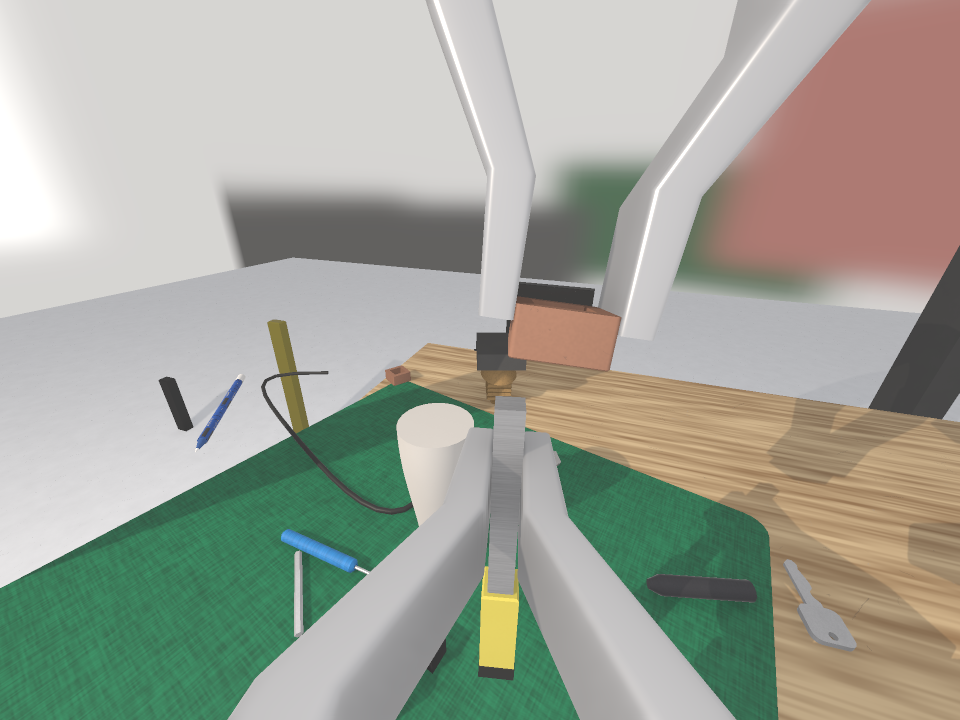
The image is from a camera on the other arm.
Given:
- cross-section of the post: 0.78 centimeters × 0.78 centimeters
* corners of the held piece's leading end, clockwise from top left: (507, 338), (588, 350), (610, 372), (507, 357)
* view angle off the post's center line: 64°
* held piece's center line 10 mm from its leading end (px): (560, 313)
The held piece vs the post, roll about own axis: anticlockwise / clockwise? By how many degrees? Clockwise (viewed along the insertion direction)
0°
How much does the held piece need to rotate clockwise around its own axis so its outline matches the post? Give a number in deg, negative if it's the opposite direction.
0
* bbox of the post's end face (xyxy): [494, 395, 526, 411]
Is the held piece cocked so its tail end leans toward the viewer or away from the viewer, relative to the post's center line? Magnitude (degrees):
6° away
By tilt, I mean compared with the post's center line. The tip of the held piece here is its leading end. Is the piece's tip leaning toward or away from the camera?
It's leaning toward the camera.
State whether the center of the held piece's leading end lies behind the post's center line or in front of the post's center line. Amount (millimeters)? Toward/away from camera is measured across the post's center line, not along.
2.5 mm behind
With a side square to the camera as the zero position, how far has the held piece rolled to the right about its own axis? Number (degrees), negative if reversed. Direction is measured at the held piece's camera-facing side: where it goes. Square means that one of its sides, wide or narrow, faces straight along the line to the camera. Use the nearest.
9
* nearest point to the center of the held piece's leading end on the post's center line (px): (513, 353)
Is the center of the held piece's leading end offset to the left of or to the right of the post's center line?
right
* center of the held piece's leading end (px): (552, 353)
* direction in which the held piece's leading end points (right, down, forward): [-0.13, 0.96, 0.25]
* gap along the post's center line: 13.3 mm
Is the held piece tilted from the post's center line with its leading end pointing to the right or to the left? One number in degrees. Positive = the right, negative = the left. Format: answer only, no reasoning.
-5
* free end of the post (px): (510, 403)
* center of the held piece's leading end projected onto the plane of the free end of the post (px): (548, 402)
